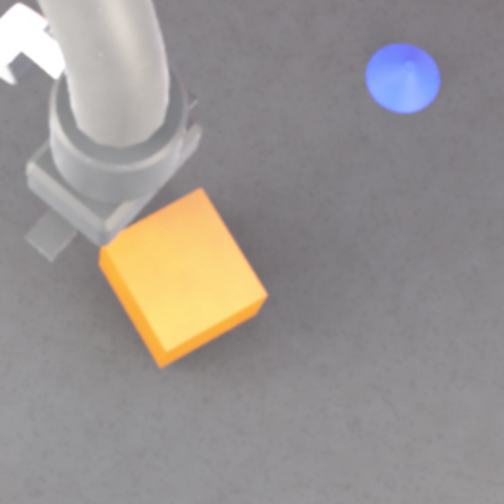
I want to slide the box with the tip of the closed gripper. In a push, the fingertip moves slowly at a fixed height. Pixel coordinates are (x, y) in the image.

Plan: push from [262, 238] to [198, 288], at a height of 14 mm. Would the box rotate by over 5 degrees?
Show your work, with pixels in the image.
In the image, it goes mostly left.
The center of mass is at [180, 279]. Projected to the push's height, it's at [178, 284].
The push's line passes below the center of mass.
Pushing left, below the center of mass, turns it clockwise.
Answer: Yes
